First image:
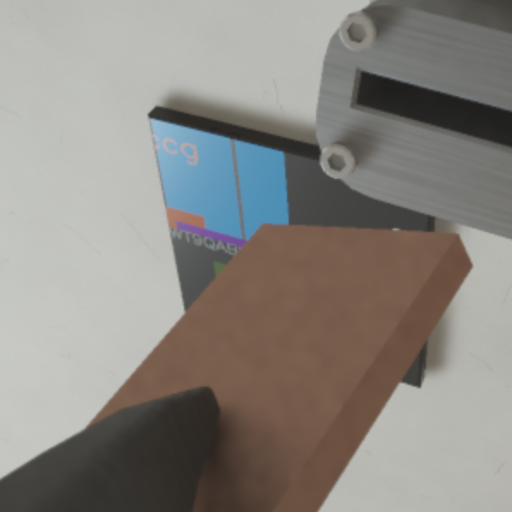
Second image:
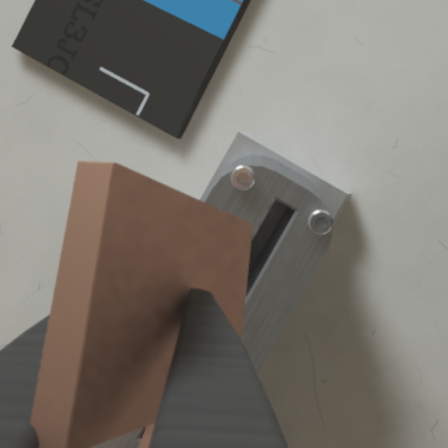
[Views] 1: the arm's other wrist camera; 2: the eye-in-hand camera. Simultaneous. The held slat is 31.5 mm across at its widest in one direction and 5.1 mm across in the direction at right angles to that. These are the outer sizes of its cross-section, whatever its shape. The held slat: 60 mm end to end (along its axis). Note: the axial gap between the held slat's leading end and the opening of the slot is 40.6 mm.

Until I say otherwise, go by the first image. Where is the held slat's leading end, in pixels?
(361, 242)

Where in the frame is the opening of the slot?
(451, 114)

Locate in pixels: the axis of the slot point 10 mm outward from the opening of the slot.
(434, 135)

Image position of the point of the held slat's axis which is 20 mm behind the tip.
(271, 361)

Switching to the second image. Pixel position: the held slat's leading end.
(232, 304)

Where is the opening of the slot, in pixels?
(254, 260)

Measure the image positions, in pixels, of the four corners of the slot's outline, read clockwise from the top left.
(275, 199), (295, 211), (233, 320), (213, 308)

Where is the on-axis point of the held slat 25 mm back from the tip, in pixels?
(186, 302)

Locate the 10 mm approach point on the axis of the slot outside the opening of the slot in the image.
(253, 270)

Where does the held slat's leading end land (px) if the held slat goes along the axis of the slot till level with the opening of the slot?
(242, 252)

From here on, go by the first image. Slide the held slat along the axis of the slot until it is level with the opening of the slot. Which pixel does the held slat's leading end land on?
(445, 134)

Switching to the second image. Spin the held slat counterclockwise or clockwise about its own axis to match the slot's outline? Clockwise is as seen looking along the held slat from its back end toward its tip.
Clockwise

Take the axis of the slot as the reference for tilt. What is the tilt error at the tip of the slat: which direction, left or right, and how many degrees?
Right, 14°

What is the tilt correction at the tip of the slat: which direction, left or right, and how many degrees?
Left, 14°

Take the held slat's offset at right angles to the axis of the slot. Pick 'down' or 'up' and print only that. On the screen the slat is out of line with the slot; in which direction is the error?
up

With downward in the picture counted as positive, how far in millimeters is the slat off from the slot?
-2.0 mm

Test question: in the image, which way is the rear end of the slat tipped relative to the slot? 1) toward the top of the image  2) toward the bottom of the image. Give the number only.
1

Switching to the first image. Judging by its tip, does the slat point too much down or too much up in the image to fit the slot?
up

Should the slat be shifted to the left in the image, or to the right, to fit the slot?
It should be shifted to the right.

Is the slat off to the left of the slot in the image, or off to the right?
It's off to the left.
